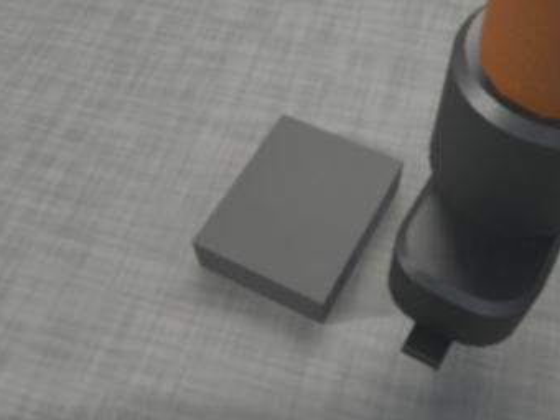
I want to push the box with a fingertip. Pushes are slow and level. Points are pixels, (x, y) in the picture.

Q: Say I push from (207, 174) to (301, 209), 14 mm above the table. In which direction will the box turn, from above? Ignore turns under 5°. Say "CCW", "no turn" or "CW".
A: no turn
